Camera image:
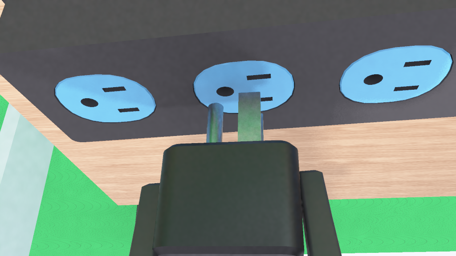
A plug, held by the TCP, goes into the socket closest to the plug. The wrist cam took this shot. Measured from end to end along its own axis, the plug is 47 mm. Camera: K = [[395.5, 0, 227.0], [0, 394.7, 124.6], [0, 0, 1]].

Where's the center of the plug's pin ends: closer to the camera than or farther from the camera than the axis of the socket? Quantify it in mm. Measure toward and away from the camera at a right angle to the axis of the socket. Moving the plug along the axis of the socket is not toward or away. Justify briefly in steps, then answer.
Tip at (234, 104), socket at (243, 90)
Gap along the axis ≈ 5.1 mm
Pushed straight in, it lands at (234, 90)
Its miss has a component of 0.5 px farther from the camera
Scale that way ≈ 1.77 px/mm
Offset = 0.5 / 1.77 = 0.3 mm
Answer: 0.3 mm farther
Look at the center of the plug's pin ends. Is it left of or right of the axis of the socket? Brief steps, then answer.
Tip at (234, 104), socket at (243, 90)
Gap along the axis ≈ 5.1 mm
Pushed straight in, it lands at (234, 90)
Its miss has a component of 9.3 px left
Scale that way ≈ 3.2 px/mm
Offset = 9.3 / 3.2 = 2.9 mm
Answer: Left
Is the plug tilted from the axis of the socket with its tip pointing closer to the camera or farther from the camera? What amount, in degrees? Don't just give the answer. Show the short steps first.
If it were straight, the plug would be seen about 59° from end-on
It's seen about 59° from end-on
Its back end leans 59 - 59 = 0°
Answer: 0 deg
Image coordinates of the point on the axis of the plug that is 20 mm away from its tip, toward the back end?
(233, 165)
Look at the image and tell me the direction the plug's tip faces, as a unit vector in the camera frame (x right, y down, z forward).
[0.03, -0.88, 0.47]
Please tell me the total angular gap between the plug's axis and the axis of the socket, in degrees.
2
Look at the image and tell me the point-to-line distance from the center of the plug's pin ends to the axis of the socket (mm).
2.9
